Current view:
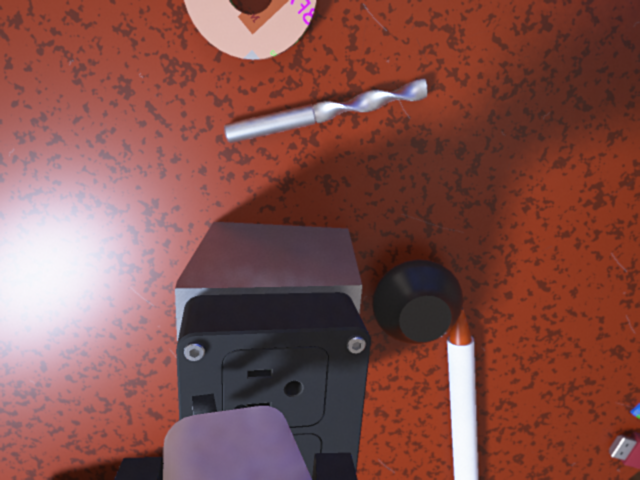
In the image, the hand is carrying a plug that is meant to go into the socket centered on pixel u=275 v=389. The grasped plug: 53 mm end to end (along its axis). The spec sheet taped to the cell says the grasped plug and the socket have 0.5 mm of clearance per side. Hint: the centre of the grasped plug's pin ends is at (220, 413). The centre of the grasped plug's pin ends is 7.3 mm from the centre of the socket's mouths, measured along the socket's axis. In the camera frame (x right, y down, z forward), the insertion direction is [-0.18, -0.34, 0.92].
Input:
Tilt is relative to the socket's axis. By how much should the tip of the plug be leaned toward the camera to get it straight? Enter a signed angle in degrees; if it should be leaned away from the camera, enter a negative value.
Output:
9.4°
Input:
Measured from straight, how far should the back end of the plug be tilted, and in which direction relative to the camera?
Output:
9.4°, away from the camera
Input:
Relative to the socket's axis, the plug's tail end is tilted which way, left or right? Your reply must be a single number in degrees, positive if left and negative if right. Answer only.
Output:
-7.5
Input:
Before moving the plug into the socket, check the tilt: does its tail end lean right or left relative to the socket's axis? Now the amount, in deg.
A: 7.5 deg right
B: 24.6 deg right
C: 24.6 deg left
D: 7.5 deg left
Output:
A
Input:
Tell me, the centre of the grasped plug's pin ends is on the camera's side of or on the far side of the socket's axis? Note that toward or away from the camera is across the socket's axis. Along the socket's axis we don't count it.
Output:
far side
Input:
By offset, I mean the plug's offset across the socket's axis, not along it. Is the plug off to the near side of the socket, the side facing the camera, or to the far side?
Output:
far
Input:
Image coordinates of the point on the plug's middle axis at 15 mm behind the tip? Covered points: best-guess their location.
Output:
(226, 442)
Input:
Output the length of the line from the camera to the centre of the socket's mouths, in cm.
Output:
16.3 cm
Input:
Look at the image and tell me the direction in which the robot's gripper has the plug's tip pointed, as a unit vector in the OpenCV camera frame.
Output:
[-0.30, -0.17, 0.94]
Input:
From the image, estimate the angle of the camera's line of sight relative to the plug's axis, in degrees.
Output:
30.2
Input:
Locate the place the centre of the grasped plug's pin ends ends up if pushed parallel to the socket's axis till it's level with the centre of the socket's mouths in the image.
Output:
(221, 398)
